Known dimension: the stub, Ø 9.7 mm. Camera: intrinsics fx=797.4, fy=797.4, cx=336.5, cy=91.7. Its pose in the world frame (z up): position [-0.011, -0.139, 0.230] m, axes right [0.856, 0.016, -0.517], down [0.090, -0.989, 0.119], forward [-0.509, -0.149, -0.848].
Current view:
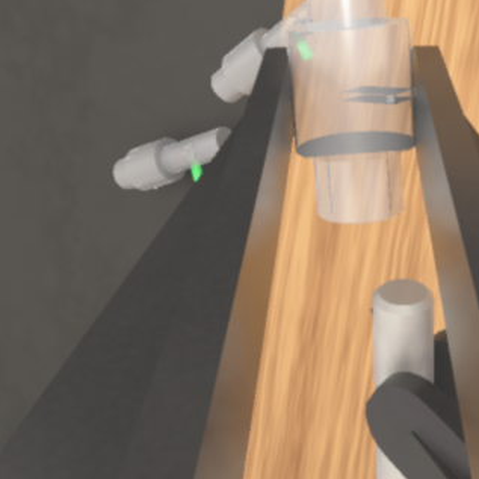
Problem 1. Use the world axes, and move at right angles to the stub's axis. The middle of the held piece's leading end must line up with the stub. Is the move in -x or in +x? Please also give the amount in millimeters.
+x, 11.0 mm

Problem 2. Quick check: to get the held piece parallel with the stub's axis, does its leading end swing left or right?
left

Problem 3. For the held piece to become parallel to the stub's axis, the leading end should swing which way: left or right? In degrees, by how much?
left, 3°

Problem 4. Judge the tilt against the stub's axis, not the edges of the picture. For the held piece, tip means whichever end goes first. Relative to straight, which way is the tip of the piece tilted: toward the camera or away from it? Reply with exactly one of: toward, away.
toward

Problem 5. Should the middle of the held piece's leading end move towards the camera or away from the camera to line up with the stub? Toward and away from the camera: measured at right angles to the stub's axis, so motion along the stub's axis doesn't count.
towards

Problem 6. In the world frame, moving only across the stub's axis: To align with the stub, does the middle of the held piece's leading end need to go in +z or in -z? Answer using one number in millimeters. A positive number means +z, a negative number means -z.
6.4

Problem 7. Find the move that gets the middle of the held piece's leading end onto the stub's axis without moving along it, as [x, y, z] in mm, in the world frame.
[11.0, -1.6, 6.4]

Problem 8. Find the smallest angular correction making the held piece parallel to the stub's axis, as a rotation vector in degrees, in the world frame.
[6, 1, -6]

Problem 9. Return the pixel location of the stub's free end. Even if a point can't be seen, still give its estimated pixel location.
(403, 291)

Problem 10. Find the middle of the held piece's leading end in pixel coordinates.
(361, 210)

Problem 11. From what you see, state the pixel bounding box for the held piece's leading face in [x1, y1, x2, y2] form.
[318, 196, 404, 224]

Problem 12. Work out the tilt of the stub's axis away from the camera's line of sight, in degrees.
57°

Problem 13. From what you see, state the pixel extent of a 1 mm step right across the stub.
6.4

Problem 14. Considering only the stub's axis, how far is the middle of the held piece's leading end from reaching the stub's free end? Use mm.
8.8 mm

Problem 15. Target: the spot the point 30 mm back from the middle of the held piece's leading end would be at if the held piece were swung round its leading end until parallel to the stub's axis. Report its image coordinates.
(356, 36)

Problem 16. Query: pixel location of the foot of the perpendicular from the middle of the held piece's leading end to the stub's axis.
(402, 242)

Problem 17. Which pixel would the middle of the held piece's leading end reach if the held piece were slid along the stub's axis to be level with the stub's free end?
(362, 256)
